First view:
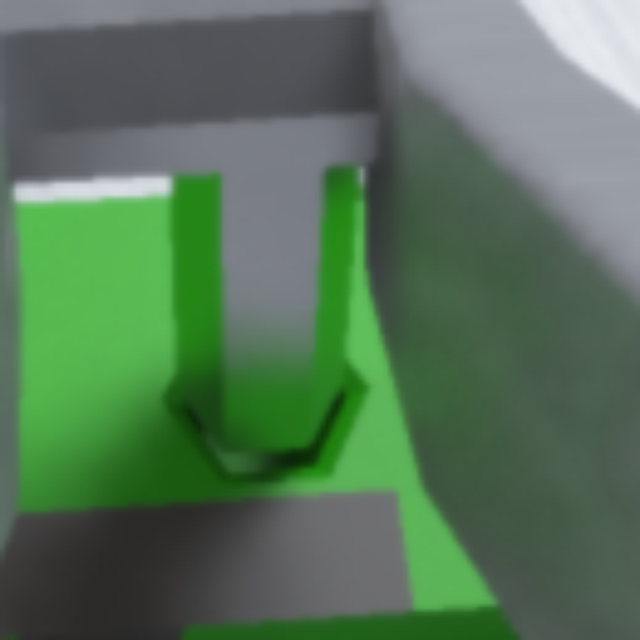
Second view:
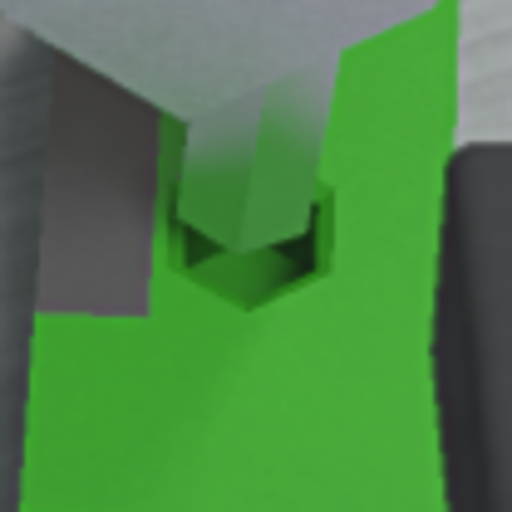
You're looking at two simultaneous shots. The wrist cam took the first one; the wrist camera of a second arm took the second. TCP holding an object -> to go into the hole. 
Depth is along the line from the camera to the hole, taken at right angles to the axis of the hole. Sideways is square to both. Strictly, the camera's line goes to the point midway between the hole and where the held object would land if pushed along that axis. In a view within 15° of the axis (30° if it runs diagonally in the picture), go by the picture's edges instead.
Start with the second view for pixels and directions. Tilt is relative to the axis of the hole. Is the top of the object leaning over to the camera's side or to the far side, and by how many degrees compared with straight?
To the far side, 7 degrees.
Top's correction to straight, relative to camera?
7° toward the camera.
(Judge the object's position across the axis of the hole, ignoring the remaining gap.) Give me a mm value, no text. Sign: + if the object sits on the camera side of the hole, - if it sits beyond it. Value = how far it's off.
-0.8
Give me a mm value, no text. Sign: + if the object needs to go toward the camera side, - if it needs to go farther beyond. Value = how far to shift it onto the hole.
0.8
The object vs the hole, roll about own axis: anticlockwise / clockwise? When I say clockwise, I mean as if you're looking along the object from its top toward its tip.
clockwise
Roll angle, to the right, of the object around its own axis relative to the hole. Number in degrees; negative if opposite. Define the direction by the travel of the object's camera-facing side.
-3
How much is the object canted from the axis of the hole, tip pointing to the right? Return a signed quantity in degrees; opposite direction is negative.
-5
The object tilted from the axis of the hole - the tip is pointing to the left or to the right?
left
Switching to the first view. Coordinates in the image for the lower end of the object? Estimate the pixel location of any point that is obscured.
(260,387)
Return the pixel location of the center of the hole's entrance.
(266,394)
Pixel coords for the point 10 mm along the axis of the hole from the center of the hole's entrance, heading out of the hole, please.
(291,328)
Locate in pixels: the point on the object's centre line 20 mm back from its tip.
(263,220)
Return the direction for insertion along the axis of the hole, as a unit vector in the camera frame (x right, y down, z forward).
[-0.08, 0.43, 0.90]
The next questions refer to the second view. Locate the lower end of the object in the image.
(243,198)
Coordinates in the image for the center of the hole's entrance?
(251,227)
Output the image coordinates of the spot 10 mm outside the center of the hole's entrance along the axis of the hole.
(252,154)
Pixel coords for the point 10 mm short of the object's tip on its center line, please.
(258,108)
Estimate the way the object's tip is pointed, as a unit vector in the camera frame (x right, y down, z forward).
[-0.05, 0.55, 0.83]
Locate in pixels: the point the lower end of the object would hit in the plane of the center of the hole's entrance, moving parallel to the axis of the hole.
(243,216)
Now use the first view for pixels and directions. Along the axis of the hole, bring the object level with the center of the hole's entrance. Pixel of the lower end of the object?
(254,403)
